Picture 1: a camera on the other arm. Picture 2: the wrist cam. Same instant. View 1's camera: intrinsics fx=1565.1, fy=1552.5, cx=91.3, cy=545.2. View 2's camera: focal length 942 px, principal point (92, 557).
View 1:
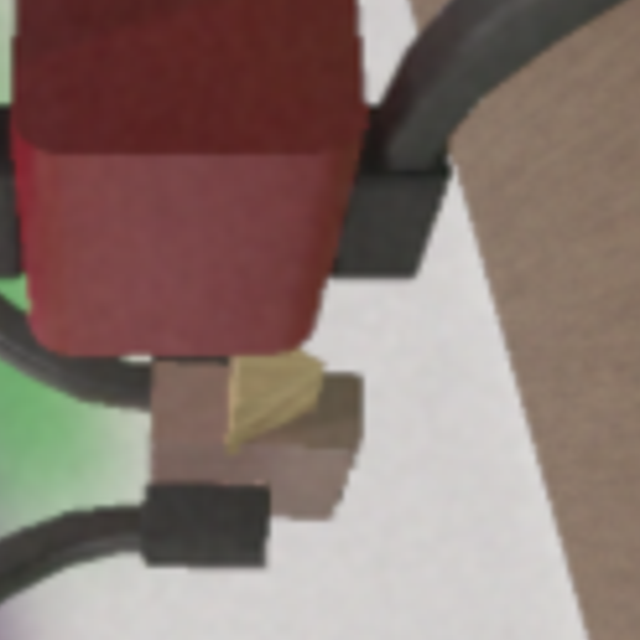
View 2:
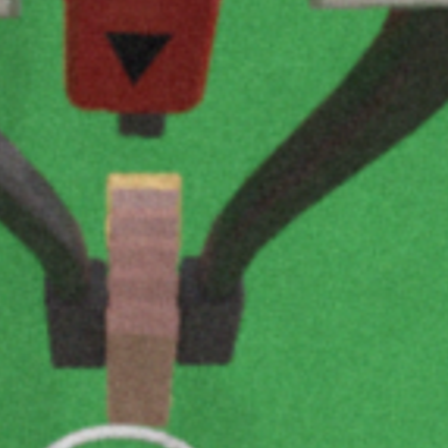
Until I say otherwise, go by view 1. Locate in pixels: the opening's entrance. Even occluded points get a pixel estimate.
(176, 251)

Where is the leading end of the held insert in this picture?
(267, 358)

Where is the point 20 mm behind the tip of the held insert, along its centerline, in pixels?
(251, 430)

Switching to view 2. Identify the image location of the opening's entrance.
(137, 51)

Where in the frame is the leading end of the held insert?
(143, 190)

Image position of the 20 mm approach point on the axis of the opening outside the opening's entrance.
(142, 140)

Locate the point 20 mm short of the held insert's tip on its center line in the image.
(141, 286)

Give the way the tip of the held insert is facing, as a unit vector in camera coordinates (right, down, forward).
[0.04, -0.90, 0.43]

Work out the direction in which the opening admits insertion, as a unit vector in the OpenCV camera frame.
[-0.02, -0.90, 0.43]

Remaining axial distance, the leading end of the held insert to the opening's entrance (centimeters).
1.92 cm

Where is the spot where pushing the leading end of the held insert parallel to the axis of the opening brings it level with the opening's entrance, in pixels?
(138, 107)

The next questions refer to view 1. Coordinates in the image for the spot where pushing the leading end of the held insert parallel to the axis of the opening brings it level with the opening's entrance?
(285, 262)

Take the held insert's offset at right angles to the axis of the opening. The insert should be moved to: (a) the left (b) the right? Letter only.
a

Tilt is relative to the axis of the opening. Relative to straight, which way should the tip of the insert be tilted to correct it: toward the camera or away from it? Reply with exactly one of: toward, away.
away
